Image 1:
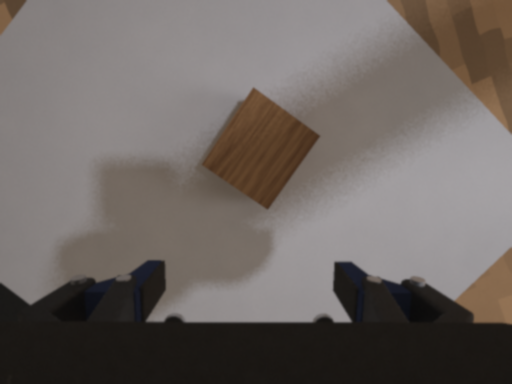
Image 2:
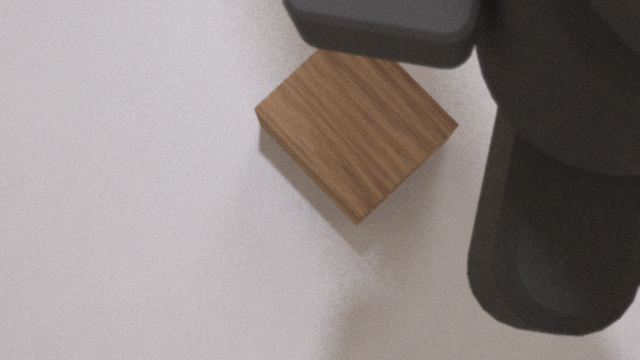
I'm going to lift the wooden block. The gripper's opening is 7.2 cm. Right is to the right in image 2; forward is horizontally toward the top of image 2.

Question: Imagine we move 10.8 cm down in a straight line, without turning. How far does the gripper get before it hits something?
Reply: All the way
